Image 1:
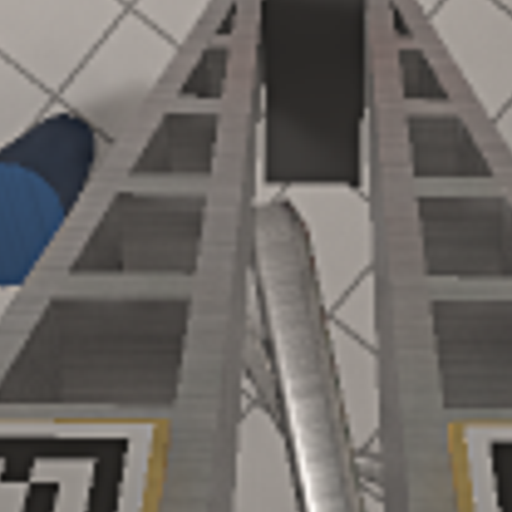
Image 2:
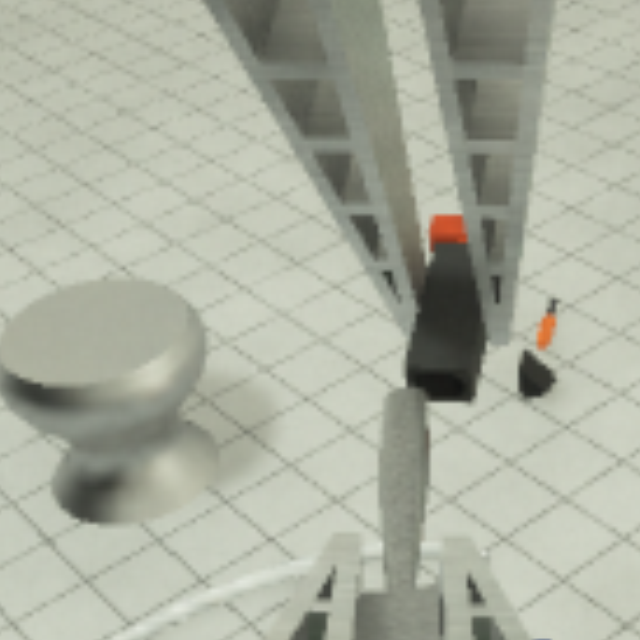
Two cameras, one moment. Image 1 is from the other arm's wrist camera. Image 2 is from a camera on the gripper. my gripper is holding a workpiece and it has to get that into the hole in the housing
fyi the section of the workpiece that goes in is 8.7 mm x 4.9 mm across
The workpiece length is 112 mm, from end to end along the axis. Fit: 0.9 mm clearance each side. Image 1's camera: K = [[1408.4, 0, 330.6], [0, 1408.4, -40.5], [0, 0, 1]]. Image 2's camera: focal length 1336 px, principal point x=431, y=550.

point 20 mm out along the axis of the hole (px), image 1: x=310, y=300
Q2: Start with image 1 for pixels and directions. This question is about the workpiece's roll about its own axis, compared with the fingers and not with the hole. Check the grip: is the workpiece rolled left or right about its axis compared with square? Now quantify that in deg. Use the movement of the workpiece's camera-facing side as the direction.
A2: Can't tell exactly from this view: probably between 21° left and 15° right. I'd look again from closer, or from another side.
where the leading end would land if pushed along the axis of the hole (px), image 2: x=409, y=378
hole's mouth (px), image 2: x=438, y=385
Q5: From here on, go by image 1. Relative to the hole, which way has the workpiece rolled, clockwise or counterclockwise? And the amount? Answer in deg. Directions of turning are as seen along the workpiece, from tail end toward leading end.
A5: Hard to tell from this view: somewhere between 3° clockwise and 33° counterclockwise. A closer look or another angle would help.
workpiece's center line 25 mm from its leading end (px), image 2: x=404, y=440
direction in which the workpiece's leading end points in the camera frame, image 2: [-0.01, -0.43, 0.90]
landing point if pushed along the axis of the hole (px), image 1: x=270, y=174
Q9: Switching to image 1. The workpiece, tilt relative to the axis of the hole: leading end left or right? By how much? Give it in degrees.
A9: 12° left
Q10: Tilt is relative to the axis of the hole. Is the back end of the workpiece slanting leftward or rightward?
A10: It slants rightward.
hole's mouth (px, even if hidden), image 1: x=312, y=170
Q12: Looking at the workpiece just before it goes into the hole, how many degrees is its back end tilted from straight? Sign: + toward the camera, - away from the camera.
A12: +29°
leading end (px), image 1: x=270, y=203
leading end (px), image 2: x=405, y=394
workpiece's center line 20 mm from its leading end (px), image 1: x=300, y=351
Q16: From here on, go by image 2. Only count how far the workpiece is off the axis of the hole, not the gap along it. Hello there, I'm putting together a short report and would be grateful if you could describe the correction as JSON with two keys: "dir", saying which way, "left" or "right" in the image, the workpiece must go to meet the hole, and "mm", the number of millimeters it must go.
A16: {"dir": "right", "mm": 6}
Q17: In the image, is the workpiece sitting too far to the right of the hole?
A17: No
